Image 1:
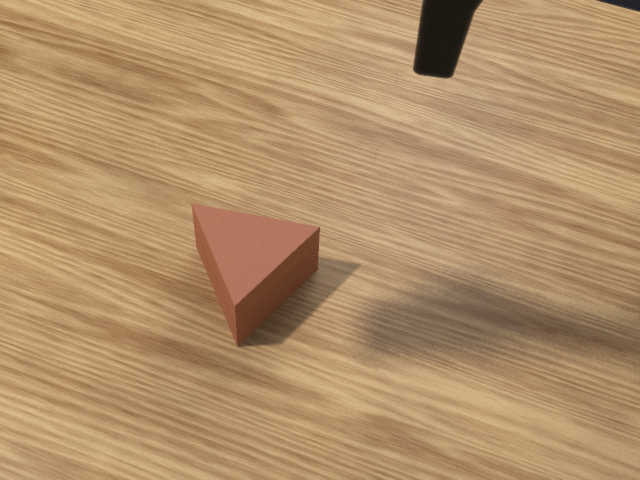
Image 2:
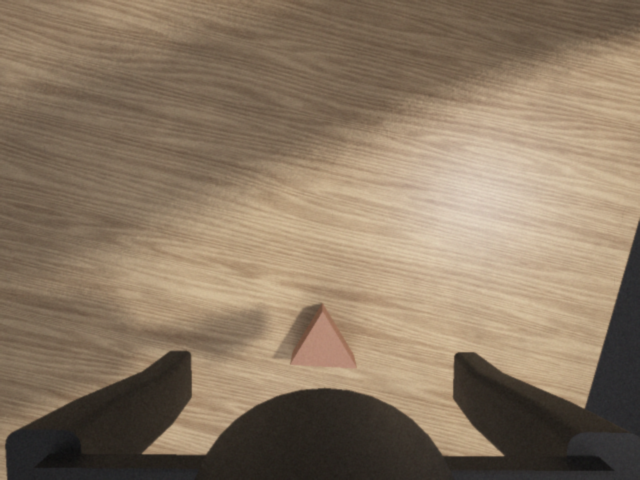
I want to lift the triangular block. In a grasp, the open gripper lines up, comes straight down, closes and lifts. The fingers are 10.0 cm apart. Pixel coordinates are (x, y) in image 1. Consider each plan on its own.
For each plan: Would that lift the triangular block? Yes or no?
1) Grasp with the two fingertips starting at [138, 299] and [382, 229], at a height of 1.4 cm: Yes
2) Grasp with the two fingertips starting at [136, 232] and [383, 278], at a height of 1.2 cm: Yes
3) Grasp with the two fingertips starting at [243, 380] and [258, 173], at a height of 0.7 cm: Yes
